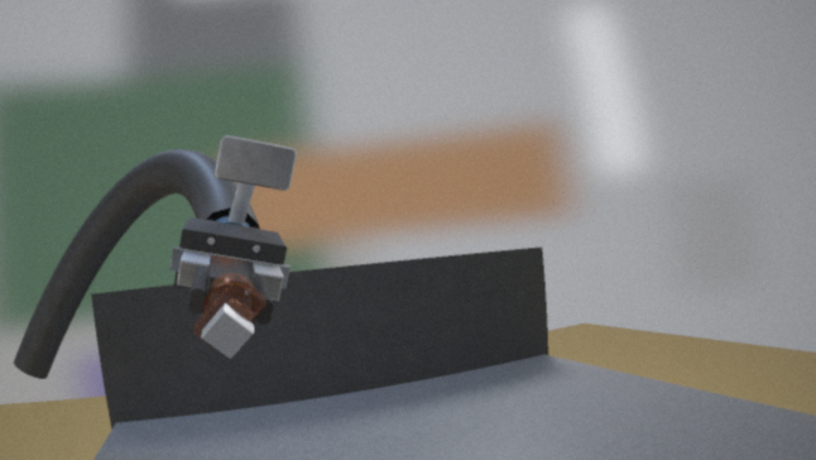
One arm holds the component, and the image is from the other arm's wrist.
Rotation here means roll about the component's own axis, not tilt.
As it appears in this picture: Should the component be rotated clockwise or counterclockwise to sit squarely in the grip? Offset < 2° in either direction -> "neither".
Counterclockwise
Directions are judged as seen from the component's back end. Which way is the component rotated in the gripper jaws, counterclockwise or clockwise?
Counterclockwise
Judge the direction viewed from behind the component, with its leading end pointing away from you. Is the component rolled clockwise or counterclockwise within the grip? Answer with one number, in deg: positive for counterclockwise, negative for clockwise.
29
